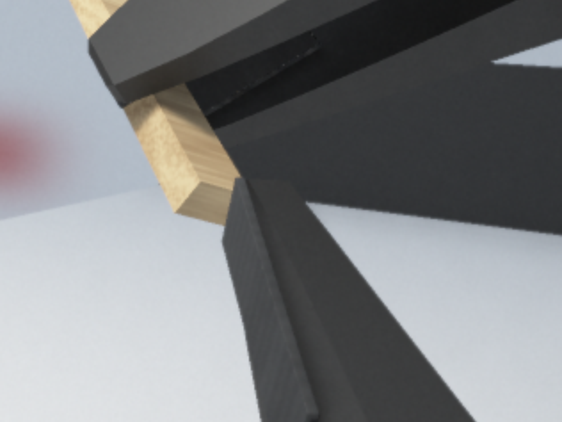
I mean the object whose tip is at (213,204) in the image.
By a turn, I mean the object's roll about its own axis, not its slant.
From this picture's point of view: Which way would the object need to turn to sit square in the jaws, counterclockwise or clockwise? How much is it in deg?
30° clockwise
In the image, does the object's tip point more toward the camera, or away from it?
Toward
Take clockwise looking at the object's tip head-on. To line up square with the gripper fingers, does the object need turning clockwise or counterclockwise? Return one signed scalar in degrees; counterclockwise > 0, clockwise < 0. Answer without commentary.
-30
